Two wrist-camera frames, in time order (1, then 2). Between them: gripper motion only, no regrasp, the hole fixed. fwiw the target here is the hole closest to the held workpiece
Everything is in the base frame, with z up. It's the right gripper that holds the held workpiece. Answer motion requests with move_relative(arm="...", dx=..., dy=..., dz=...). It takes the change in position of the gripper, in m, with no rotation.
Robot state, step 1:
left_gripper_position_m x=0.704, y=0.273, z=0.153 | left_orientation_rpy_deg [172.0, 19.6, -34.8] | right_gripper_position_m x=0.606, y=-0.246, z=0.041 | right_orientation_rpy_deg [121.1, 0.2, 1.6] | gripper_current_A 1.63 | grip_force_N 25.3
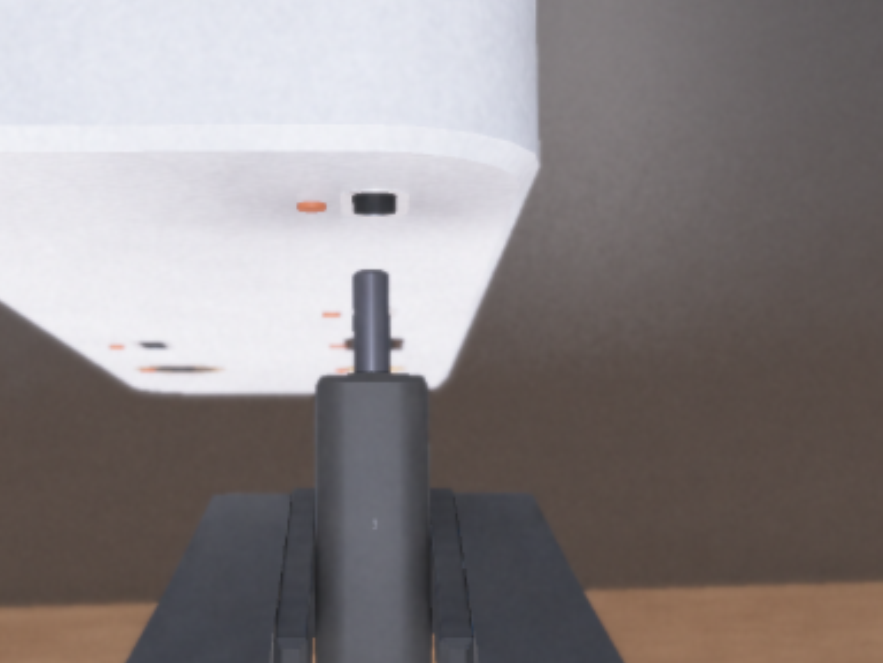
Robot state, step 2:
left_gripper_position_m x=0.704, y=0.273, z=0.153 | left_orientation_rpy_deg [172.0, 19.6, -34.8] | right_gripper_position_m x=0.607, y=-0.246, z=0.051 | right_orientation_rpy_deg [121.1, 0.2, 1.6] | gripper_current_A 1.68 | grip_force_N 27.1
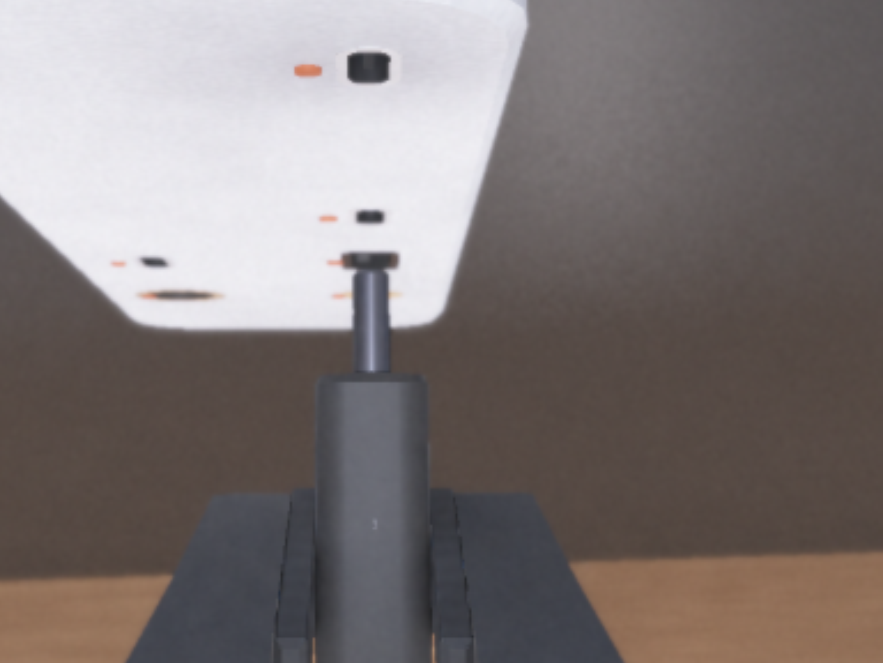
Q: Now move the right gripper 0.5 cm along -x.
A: move_relative(arm="right", dx=-0.005, dy=0.000, dz=0.000)
